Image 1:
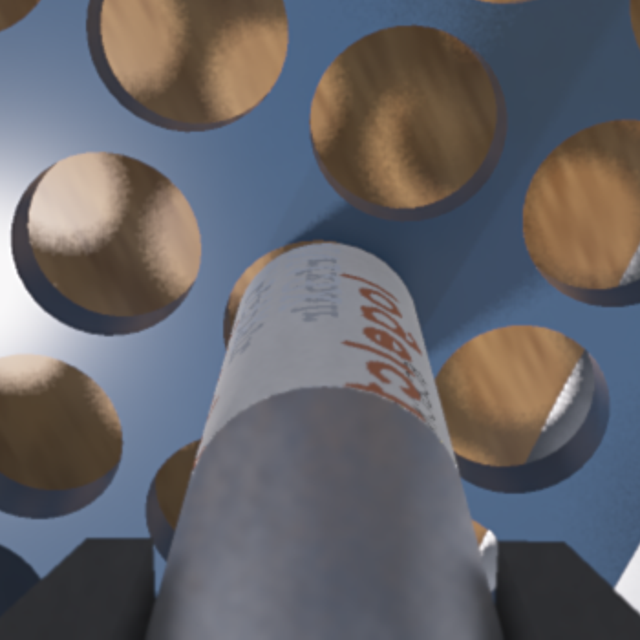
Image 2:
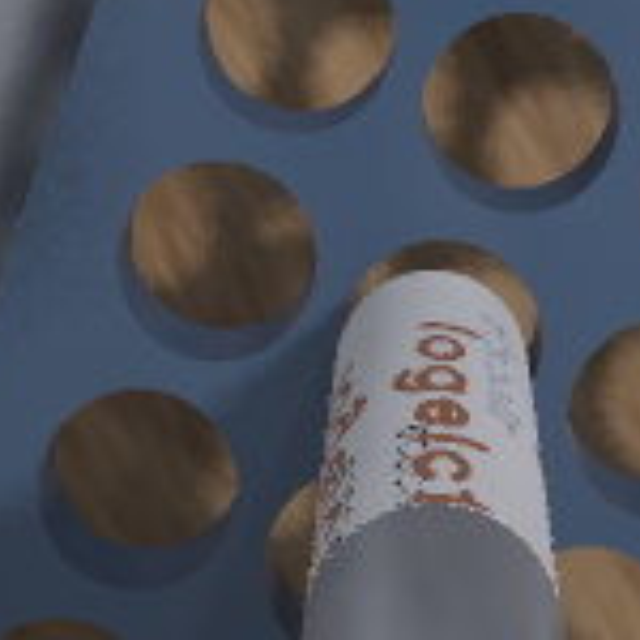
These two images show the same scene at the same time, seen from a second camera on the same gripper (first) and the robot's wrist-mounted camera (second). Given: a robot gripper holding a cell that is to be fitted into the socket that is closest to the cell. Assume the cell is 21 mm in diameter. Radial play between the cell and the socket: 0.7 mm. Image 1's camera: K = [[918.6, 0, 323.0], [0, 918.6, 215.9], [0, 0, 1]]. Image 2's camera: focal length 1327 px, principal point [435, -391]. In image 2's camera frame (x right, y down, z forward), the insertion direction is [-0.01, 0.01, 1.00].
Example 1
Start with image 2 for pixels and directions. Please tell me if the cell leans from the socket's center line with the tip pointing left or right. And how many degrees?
0°
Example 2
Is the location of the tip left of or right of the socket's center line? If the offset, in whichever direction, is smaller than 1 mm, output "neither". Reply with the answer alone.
left
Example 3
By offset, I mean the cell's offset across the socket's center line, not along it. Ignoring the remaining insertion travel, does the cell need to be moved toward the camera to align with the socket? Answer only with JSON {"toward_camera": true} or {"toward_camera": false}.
{"toward_camera": true}
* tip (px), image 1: [326, 329]
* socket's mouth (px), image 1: [316, 330]
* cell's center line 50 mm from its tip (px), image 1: [324, 613]
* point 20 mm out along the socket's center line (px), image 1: [313, 404]
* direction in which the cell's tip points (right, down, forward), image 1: [0.01, -0.24, 0.97]
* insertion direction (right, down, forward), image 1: [0.01, -0.24, 0.97]
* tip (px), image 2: [431, 365]
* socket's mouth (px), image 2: [442, 340]
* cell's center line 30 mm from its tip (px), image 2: [433, 556]
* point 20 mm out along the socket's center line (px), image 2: [444, 451]
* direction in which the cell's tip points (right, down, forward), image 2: [-0.01, 0.01, 1.00]
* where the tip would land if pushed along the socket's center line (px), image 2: [431, 351]
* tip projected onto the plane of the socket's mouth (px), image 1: [326, 321]
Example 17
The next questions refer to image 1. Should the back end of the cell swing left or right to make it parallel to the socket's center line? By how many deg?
0°
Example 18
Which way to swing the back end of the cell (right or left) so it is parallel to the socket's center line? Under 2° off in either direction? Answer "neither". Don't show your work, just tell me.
neither
